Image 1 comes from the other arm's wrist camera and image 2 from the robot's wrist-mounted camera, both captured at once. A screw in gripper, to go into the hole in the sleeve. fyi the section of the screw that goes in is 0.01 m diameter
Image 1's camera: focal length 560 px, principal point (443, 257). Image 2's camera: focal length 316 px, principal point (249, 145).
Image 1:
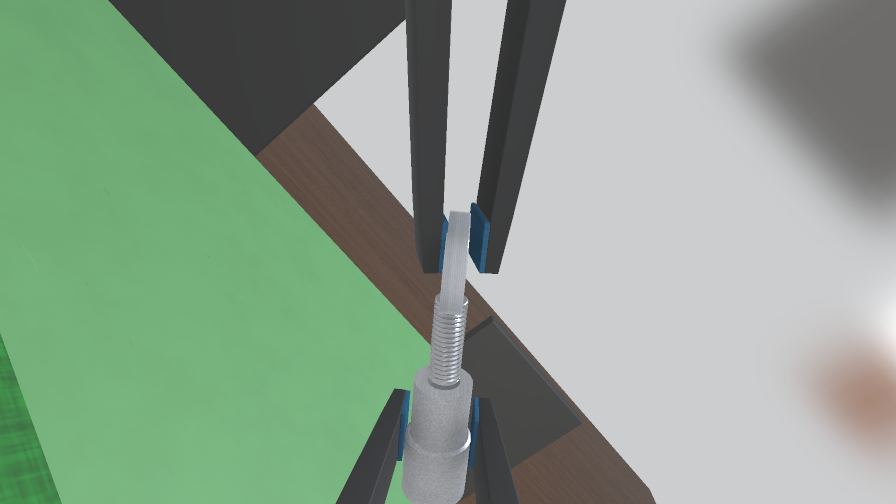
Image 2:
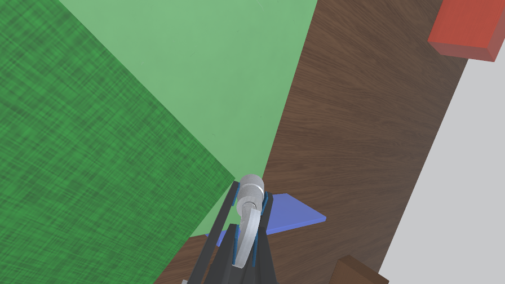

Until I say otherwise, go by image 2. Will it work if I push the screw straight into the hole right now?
Yes. It's lined up and straight, so guide it straight in.
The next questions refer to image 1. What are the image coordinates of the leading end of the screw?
(443, 377)
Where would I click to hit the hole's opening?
(443, 380)
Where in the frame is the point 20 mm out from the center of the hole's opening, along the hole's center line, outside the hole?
(449, 323)
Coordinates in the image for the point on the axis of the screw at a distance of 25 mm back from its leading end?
(451, 305)
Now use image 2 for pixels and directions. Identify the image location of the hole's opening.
(249, 207)
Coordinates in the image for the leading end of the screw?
(249, 208)
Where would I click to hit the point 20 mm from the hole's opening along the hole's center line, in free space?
(247, 221)
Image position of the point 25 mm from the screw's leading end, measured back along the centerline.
(247, 226)
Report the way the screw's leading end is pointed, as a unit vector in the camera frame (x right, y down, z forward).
[0.04, -0.25, 0.97]
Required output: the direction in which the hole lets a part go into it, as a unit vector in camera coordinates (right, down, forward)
[0.04, -0.25, 0.97]
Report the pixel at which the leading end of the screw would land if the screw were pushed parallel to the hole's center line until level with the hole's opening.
(249, 207)
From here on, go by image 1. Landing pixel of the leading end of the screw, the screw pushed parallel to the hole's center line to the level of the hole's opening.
(443, 380)
